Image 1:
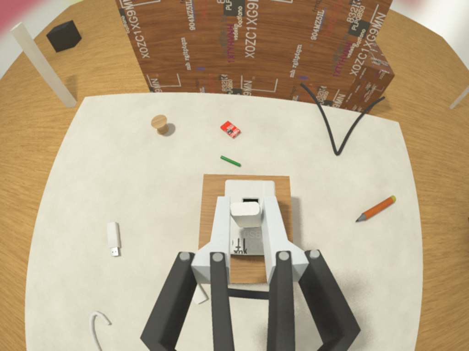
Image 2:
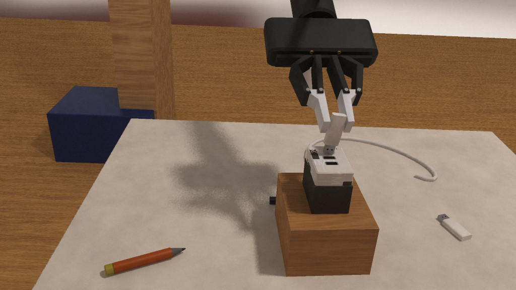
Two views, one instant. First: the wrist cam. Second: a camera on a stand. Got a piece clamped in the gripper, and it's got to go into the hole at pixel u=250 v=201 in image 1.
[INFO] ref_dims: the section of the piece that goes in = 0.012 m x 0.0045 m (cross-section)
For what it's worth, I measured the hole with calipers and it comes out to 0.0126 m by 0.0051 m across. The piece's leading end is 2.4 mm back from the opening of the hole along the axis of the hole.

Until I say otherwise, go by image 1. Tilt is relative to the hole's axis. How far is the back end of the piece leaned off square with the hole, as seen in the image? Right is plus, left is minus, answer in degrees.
-8°
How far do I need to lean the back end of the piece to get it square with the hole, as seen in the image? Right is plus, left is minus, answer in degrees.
8°
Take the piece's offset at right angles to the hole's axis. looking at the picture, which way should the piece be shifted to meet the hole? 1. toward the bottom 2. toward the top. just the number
2
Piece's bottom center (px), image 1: (250, 225)
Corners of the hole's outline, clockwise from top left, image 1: (242, 198), (258, 198), (258, 204), (242, 204)
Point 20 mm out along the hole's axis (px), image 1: (252, 193)
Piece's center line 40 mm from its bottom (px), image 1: (246, 212)
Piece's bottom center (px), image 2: (328, 152)
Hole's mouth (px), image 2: (331, 163)
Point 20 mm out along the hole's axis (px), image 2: (333, 147)
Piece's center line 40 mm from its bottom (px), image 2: (337, 122)
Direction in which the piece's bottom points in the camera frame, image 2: [-0.19, 0.87, 0.46]
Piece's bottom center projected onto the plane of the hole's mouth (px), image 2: (327, 154)
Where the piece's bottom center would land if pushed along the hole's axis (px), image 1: (250, 225)
